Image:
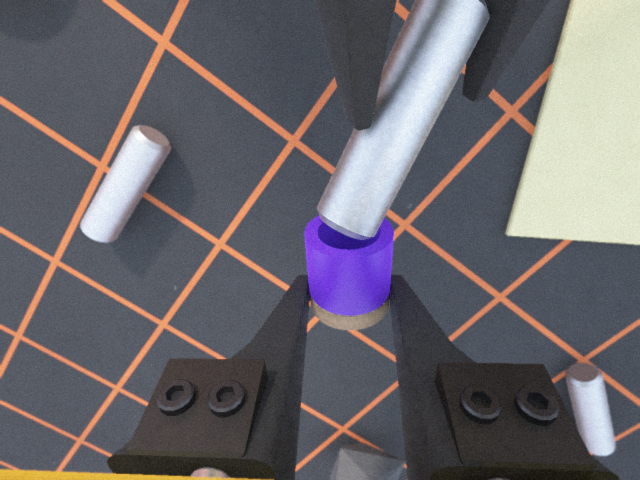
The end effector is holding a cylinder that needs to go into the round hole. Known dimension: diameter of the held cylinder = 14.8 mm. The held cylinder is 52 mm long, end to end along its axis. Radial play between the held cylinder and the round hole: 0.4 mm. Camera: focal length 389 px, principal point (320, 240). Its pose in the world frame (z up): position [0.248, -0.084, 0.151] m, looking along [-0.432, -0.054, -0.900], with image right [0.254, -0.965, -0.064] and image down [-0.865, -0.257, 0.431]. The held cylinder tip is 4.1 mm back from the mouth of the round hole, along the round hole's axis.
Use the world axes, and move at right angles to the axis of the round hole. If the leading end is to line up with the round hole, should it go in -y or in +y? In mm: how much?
-y, 1.1 mm
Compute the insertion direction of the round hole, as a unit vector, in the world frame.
[-0.94, -0.29, -0.16]
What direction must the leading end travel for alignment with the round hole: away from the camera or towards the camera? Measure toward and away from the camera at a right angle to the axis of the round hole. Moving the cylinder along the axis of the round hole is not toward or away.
Away
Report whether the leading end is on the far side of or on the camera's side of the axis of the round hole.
Camera's side
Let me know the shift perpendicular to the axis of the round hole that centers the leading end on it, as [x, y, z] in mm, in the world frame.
[1.1, -1.1, -4.7]
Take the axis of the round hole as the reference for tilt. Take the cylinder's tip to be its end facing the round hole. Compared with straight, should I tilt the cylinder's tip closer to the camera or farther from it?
Farther from the camera.
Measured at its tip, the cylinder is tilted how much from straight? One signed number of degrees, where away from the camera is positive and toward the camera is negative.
-20°
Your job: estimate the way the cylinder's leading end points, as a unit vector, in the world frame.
[-0.97, 0.17, 0.17]
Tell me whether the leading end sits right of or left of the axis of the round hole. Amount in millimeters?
Left, 1.4 mm
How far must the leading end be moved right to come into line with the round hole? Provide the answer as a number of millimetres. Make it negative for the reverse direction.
1.4
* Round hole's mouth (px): (348, 231)
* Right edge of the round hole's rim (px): (380, 230)
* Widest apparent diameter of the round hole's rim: 63 px
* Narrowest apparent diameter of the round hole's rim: 35 px
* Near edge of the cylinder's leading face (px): (346, 235)
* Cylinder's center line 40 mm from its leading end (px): (428, 56)
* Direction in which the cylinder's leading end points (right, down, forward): [-0.42, 0.87, 0.26]
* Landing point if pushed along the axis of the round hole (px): (343, 242)
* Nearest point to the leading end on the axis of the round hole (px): (348, 216)
